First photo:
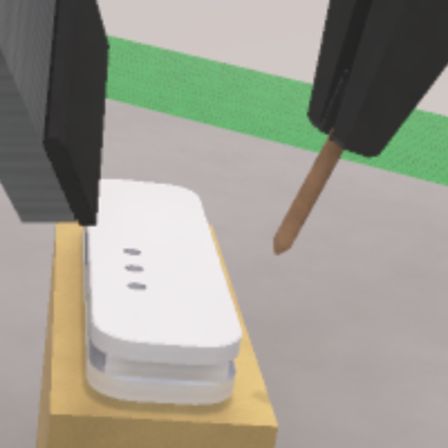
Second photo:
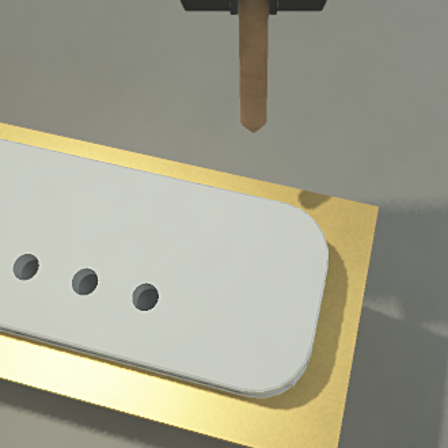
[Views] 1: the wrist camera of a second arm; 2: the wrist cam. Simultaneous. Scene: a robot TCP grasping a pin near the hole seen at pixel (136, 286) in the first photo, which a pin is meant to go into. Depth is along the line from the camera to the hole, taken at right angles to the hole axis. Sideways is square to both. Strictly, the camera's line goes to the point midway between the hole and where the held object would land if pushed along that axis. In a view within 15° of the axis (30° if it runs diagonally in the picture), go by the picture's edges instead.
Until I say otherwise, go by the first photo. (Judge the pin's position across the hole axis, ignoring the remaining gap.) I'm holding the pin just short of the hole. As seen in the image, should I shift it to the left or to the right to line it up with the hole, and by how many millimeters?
To the left, 32.8 mm
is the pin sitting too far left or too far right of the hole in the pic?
too far right
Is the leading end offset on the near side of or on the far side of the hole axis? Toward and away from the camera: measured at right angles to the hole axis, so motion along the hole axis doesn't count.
Near side
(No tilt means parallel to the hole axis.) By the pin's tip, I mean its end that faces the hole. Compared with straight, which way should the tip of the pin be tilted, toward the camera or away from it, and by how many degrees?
Away from the camera, 5°
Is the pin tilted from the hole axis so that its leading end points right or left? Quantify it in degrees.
Left, 19 deg
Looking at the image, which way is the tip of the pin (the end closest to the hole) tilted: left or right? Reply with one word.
left
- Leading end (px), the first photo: x=276, y=254
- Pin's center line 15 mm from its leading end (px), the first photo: x=305, y=200
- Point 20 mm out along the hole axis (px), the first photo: x=145, y=211
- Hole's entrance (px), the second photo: x=145, y=297
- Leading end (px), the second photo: x=253, y=130
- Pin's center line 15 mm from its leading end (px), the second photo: x=253, y=72
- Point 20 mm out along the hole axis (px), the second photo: x=124, y=274
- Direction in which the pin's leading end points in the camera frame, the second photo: [0.00, 0.75, 0.66]
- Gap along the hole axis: 17.3 mm
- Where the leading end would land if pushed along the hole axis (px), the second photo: x=257, y=162
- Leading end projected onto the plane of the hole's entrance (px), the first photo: x=265, y=318
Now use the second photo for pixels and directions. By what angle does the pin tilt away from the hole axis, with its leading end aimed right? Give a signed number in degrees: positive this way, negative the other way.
-10
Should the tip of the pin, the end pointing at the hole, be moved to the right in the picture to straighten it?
Yes
